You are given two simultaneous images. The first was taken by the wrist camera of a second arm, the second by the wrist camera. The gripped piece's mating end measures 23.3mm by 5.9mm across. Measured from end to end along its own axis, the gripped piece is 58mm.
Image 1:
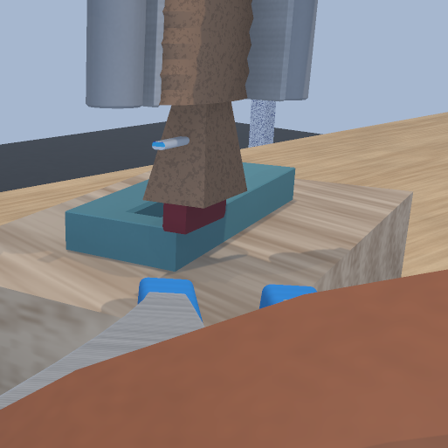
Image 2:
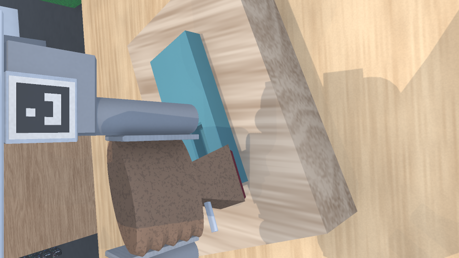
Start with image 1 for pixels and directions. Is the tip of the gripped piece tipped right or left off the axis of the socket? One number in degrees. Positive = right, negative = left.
-1
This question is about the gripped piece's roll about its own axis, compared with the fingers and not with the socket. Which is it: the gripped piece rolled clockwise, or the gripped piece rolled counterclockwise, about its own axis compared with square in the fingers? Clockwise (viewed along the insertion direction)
counterclockwise
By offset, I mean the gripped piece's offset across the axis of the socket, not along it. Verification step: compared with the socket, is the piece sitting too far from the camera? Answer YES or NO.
NO
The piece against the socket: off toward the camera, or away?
toward the camera
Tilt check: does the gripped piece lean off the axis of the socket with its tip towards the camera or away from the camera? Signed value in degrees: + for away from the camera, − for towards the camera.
-3
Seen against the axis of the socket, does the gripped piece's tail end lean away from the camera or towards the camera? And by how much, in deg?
3° away
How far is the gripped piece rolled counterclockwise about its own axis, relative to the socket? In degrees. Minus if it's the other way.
+1
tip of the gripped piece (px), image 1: (195, 224)
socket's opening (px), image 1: (168, 202)
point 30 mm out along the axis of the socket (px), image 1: (170, 93)
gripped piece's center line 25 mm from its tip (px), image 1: (201, 121)
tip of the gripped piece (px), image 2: (234, 175)
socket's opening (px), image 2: (201, 151)
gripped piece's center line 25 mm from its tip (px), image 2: (194, 182)
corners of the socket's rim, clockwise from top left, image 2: (189, 130), (200, 124), (215, 173), (203, 178)
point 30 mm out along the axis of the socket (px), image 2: (153, 158)
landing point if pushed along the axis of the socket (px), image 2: (235, 175)
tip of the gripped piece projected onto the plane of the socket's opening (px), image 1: (194, 227)
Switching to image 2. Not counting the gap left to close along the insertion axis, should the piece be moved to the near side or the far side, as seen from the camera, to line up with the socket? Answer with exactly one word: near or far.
far
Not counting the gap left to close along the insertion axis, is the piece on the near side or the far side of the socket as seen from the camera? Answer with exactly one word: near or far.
near
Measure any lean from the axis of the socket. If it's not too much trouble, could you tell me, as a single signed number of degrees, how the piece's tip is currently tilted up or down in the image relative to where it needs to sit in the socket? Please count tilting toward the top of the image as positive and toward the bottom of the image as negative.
-3°
